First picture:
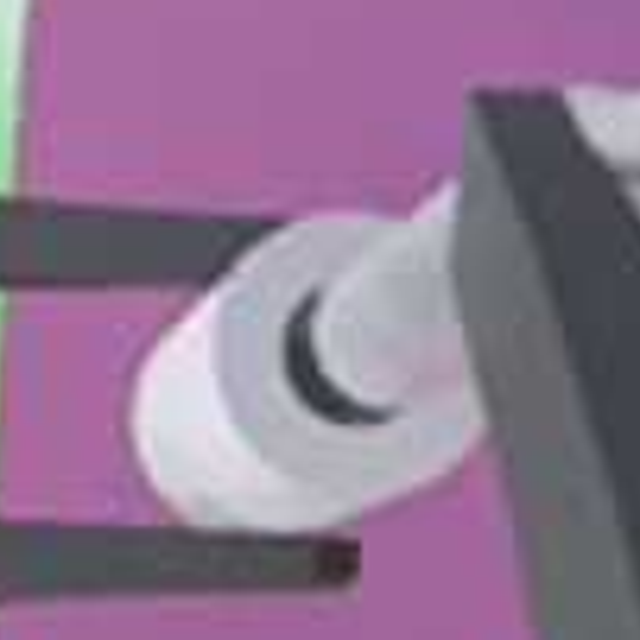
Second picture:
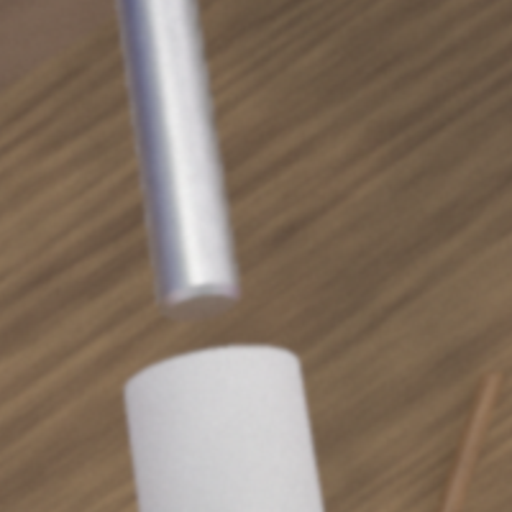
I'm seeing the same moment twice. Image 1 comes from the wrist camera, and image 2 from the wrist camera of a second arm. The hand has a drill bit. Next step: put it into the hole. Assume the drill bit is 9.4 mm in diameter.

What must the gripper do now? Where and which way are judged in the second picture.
It's lined up and straight, so push it straight in.
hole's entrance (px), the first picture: (355, 353)
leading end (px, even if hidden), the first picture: (385, 336)
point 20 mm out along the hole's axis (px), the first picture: (425, 306)
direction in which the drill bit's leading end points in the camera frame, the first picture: [0.00, 0.22, 0.98]
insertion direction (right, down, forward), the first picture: [0.00, 0.22, 0.98]
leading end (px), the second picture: (200, 308)
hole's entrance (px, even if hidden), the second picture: (209, 379)
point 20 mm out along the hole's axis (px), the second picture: (186, 216)
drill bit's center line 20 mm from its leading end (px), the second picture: (177, 150)
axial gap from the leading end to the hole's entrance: 9 mm
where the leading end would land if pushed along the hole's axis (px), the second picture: (210, 379)
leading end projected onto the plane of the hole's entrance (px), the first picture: (357, 355)
